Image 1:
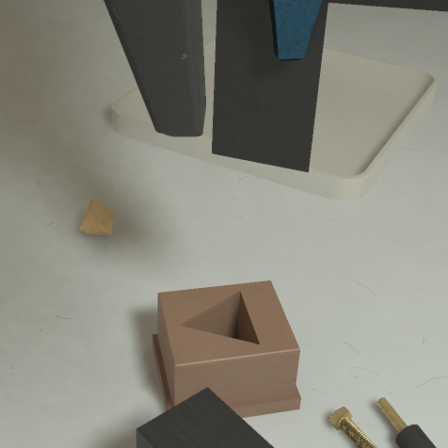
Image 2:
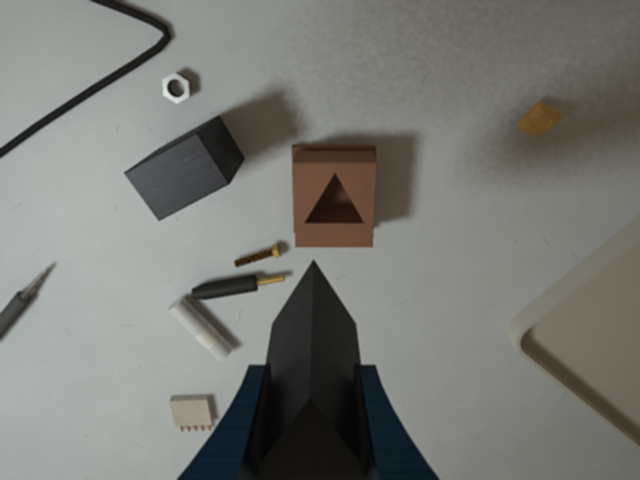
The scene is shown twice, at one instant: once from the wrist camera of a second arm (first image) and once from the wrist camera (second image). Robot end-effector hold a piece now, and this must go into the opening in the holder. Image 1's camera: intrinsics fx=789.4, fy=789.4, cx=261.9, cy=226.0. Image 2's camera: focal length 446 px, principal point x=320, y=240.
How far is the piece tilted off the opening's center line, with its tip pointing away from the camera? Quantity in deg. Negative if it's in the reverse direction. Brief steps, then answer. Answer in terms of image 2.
If it were straight, the piece would be seen about 33° from end-on
It's seen about 33° from end-on
Its rear end leans 33 - 33 = 0°
Answer: 0

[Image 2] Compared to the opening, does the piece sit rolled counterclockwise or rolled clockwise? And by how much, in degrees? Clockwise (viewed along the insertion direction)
0°

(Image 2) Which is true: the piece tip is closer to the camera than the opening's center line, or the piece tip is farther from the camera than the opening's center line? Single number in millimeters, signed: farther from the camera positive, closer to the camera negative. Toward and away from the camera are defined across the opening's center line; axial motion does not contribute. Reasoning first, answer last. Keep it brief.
Image 2: tip at x=313, y=303, opening at x=334, y=207
Image 1: tip at x=267, y=149, opening at x=226, y=319
Let g be the gap along the axis, d the offset away from image 2's camera, and s the offset to the right in image 2
s ≈ -9.7 mm
In image 2 it looks 33.1 mm out along the axis: 0.35 g + 0.93 d + 0.06 s = 33.1
In image 1 it looks 52.9 mm out along the axis: 0.75 g + 0.19 d + 0.63 s = 52.9
Solving: g = 76.8 mm, d = 7.3 mm
Answer: 7.3

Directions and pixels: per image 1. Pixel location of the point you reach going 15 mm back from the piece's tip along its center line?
x=270, y=106

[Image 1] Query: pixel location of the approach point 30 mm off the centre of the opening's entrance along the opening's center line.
x=229, y=254

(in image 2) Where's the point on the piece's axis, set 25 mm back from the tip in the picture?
x=312, y=348

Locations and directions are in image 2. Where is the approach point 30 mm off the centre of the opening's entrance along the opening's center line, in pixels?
x=336, y=230

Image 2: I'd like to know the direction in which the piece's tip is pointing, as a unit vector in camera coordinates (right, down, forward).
[0.00, -0.42, 0.91]

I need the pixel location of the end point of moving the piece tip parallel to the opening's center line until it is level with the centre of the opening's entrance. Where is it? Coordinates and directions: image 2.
x=315, y=220

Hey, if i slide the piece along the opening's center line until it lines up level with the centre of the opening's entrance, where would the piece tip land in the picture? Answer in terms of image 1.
x=252, y=333
